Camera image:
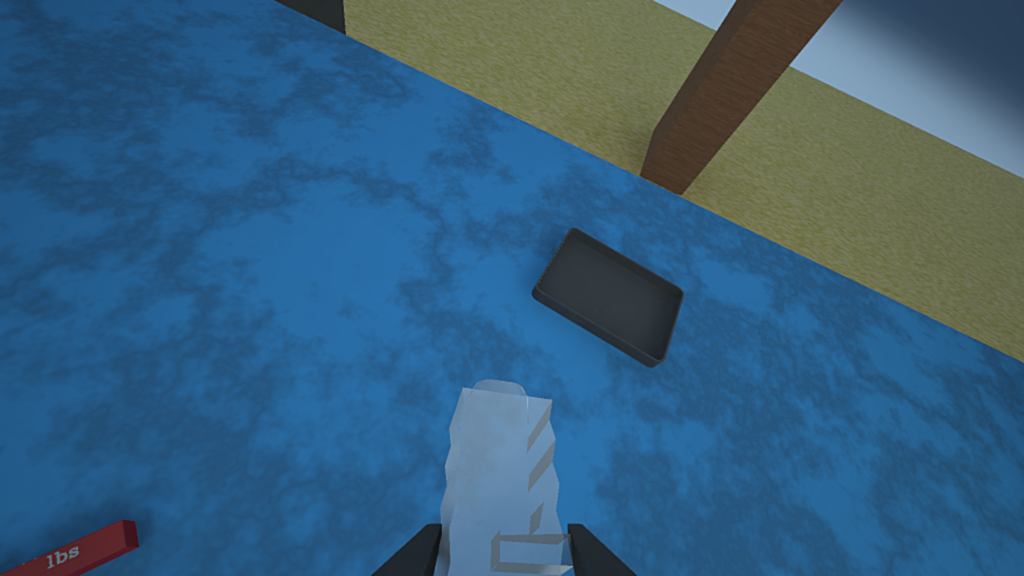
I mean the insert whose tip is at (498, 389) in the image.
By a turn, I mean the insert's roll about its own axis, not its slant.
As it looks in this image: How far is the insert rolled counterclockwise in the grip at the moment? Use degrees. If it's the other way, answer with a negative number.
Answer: -14

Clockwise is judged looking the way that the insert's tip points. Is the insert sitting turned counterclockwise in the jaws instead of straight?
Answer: no

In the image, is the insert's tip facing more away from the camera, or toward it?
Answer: away

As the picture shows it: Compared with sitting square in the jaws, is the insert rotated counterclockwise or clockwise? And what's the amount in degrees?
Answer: clockwise, 14 degrees

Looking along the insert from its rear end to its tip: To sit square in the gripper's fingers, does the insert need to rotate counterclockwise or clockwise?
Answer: counterclockwise
